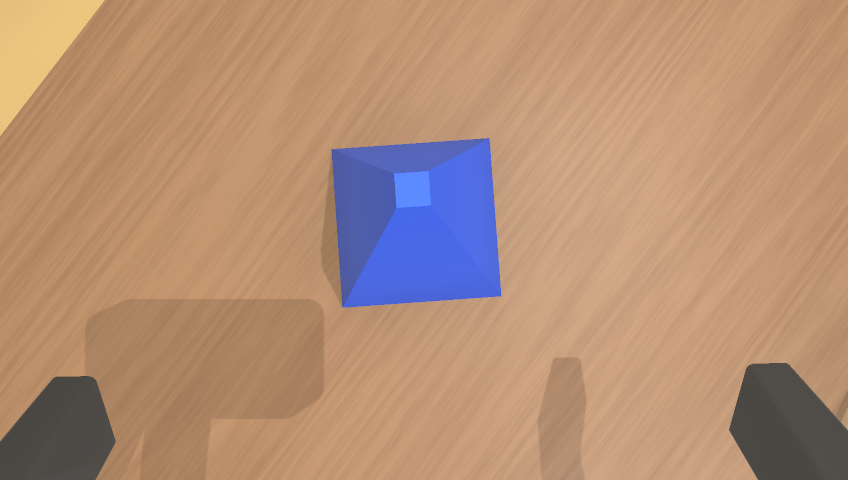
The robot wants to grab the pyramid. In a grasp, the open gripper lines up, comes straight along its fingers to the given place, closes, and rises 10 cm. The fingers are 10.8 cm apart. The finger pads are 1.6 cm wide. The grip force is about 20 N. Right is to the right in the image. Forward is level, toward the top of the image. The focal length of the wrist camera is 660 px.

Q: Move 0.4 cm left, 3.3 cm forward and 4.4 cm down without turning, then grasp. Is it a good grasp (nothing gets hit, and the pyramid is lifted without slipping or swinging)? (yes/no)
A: yes

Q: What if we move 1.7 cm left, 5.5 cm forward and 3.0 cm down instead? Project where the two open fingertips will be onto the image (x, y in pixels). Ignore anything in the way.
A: (98, 127) and (592, 119)

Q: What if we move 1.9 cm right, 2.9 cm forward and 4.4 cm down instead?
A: (273, 246) and (724, 238)

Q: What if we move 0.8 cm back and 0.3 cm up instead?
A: (98, 461) and (745, 448)

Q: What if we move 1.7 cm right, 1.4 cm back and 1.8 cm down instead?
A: (236, 461) and (783, 450)

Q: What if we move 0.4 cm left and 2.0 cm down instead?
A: (135, 388) and (671, 378)
